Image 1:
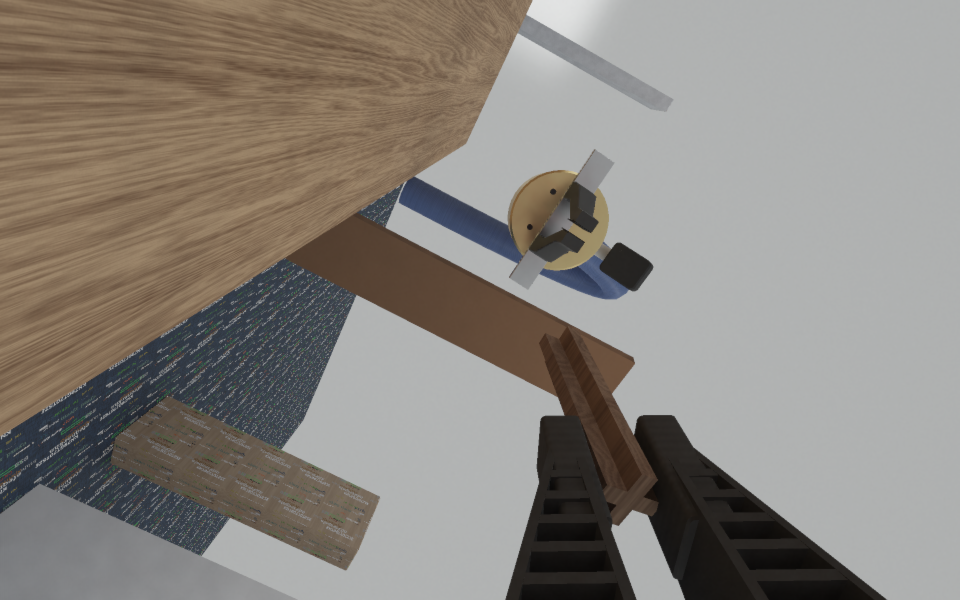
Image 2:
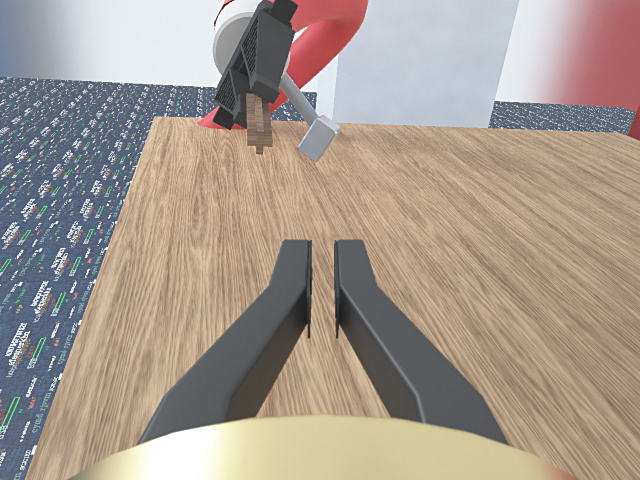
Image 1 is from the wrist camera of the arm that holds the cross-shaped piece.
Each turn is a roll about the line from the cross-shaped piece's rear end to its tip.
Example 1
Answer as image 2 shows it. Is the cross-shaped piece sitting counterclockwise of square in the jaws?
yes
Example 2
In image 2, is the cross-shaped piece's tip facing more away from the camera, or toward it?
toward
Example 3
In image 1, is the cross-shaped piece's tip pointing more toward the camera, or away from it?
away
